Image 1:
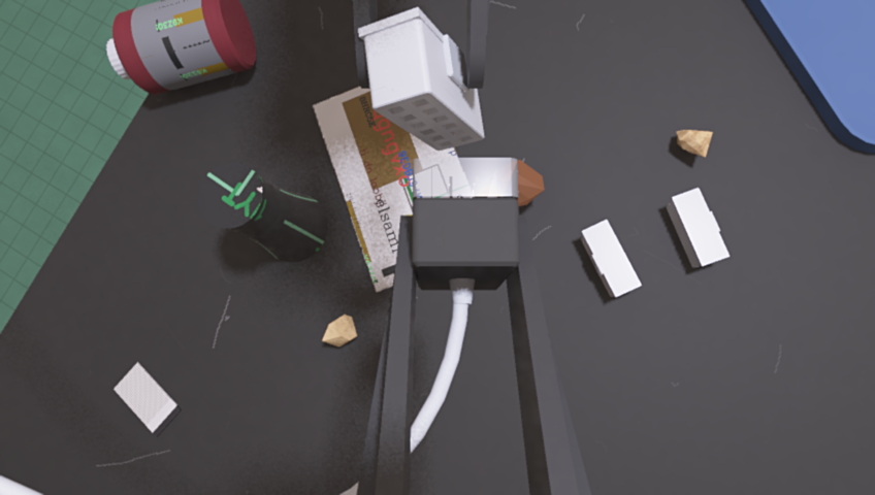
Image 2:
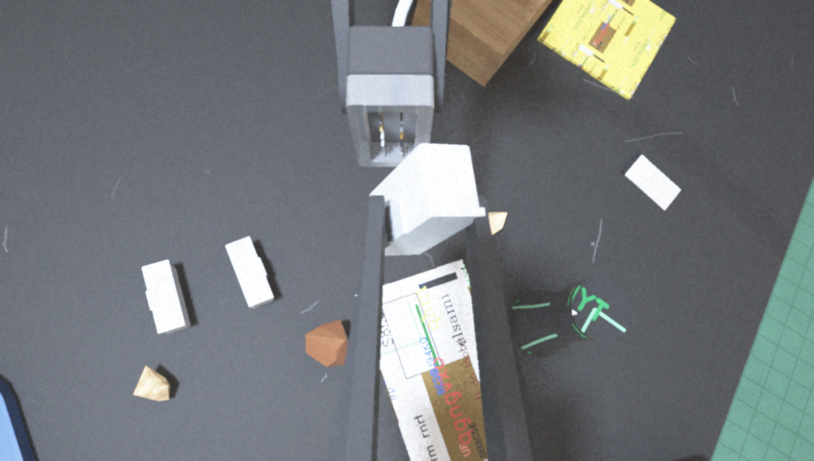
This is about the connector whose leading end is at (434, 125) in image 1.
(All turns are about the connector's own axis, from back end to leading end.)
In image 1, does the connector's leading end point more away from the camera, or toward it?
toward
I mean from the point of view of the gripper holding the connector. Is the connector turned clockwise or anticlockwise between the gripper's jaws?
clockwise
